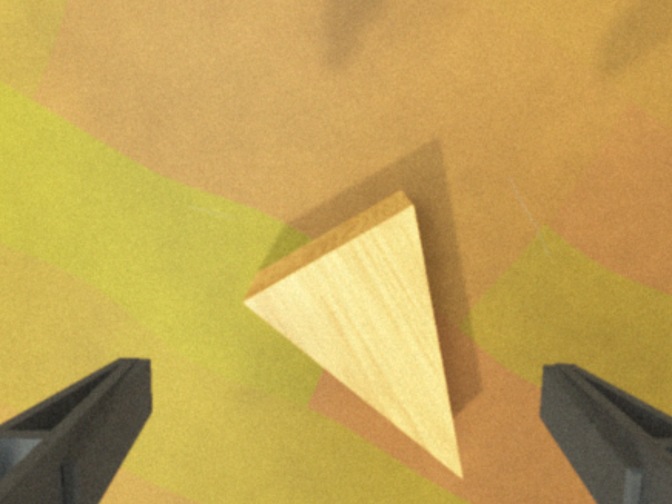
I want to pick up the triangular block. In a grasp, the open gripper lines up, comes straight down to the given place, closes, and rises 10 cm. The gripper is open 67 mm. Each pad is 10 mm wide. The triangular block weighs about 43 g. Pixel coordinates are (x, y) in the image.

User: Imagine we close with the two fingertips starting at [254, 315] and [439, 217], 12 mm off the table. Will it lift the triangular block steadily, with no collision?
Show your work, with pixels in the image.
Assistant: Way in: clear.
The fingers overlap it by 19 mm from their tips.
Width at the pads: 51 mm
Once gripped, the pads press on it about 20° from head-on.
Weight: about 43 g
Center of mass: [371, 314], 17 mm horizontally from the middle of where it's gripped
The pads can hold that.
Answer: Yes
